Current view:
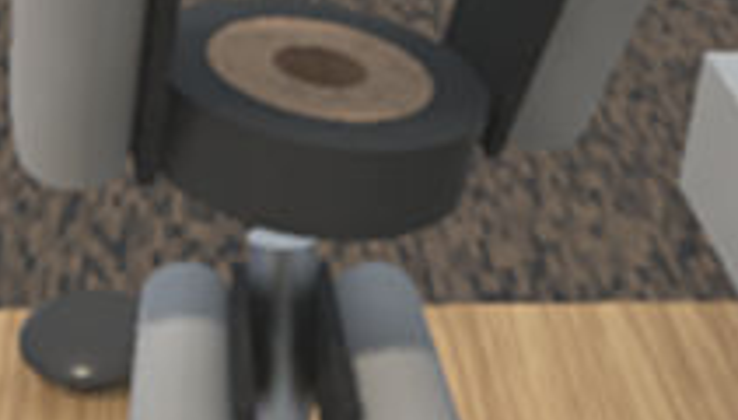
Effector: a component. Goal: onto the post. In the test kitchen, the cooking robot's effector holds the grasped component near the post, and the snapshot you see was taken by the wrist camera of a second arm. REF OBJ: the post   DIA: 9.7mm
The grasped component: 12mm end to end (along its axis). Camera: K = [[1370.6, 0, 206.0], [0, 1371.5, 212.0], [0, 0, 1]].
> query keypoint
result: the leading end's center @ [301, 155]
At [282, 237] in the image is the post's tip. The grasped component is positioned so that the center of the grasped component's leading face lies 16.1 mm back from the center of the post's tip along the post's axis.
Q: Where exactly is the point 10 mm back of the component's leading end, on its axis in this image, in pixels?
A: [316, 81]
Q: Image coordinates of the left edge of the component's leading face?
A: [138, 129]
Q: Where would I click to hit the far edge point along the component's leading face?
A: [307, 86]
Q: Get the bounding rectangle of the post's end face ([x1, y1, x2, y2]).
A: [247, 226, 318, 247]
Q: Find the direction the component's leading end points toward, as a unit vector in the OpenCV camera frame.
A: [-0.15, 0.85, 0.51]
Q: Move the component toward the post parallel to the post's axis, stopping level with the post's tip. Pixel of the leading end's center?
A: [298, 281]
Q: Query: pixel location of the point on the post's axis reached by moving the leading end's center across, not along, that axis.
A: [284, 122]
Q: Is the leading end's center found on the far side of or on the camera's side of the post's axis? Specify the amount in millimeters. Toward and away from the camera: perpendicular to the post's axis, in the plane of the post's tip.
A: camera's side, 18.6 mm
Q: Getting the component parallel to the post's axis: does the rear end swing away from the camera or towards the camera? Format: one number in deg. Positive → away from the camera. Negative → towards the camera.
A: +14
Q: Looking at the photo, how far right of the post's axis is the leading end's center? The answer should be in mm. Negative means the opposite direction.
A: +2.2
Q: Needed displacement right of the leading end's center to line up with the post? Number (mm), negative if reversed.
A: -2.2
